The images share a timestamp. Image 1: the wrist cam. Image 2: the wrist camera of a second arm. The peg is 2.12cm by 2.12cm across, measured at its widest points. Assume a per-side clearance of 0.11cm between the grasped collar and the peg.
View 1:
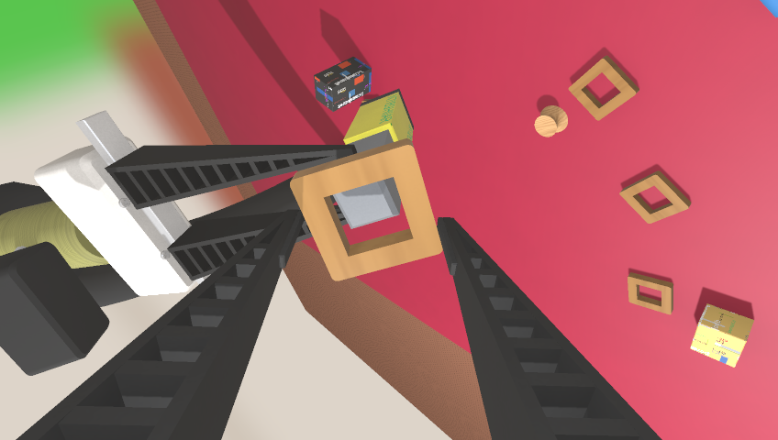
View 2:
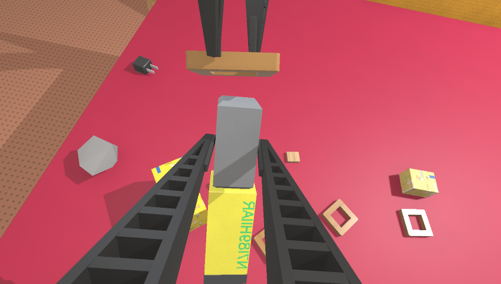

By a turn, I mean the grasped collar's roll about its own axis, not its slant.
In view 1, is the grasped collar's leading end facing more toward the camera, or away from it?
away
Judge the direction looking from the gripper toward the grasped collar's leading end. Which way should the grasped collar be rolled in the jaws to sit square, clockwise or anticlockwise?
clockwise
